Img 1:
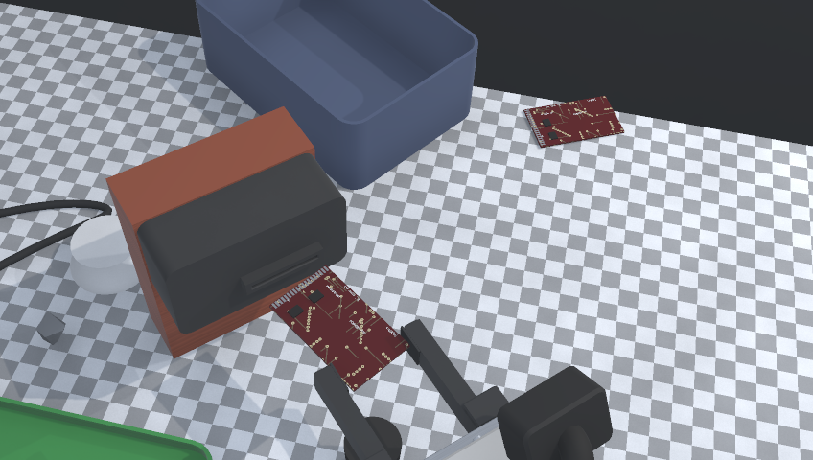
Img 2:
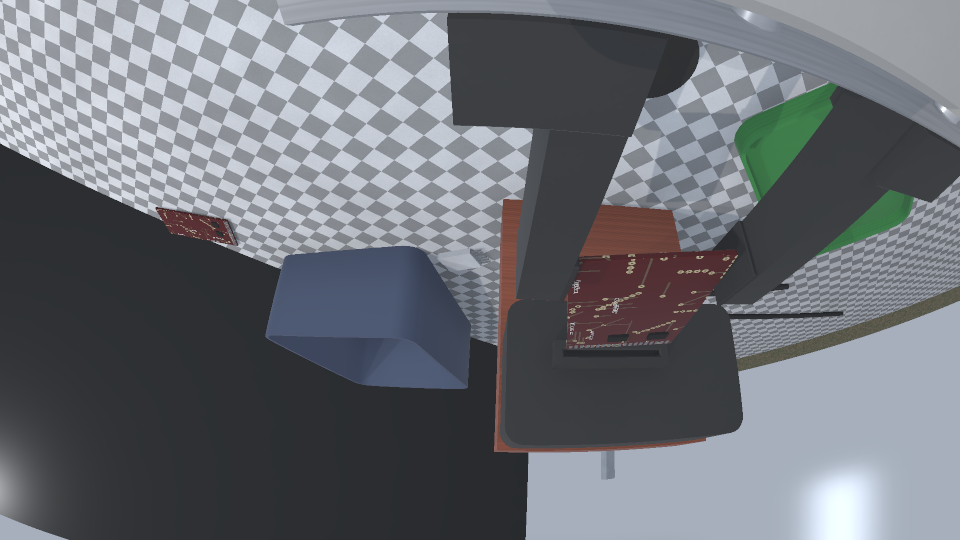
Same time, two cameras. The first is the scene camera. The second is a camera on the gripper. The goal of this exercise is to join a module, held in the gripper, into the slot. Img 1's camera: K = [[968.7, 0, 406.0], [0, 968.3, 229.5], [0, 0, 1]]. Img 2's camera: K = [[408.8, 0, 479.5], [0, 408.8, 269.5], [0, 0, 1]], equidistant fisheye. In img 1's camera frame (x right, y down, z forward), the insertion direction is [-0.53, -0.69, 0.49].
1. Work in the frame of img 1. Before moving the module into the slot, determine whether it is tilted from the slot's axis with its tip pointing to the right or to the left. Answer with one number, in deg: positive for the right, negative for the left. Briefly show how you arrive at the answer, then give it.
Tip at [297, 285]
50 mm back along its center line: [358, 345]
If it were straight, that would be at [343, 354]
The difference has a component of 18.0 px to the right
At about 1.94 px/mm, that's 18.0 / 1.94 = 9.3 mm
Its rear end leans asin(9.3 / 50) = 11° that way, so its tip points to the left
Final answer: -11
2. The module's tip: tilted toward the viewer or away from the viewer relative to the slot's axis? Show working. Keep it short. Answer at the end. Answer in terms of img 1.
Tip at [297, 285]
50 mm back along its center line: [358, 345]
If it were straight, that would be at [343, 354]
The difference has a component of 1.9 px away from the viewer
At about 0.84 px/mm, that's 1.9 / 0.84 = 2.3 mm
Its rear end leans asin(2.3 / 50) = 3° that way, so its tip points toward the viewer
Final answer: toward
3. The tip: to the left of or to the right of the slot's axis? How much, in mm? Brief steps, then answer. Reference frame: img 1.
Tip at [297, 285], slot at [285, 272]
Gap along the axis ≈ 11.3 mm
Pushed straight in, it lands at [287, 270]
Its miss has a component of 2.6 px to the right
Scale that way ≈ 1.84 px/mm
Offset = 2.6 / 1.84 = 1.4 mm
Final answer: 1.4 mm right
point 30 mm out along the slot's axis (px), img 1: [312, 312]
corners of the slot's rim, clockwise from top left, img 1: [252, 286], [317, 255], [318, 258], [252, 289]
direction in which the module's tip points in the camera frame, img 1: [-0.68, -0.60, 0.42]
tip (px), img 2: [619, 344]
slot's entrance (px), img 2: [613, 352]
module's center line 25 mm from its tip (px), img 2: [629, 322]
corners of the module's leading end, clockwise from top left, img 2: [566, 344], [669, 339], [670, 343], [567, 349]
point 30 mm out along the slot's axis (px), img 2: [641, 328]
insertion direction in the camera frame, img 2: [0.00, 0.45, 0.89]
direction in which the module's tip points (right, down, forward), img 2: [0.19, 0.45, 0.88]
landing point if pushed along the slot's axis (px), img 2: [610, 352]
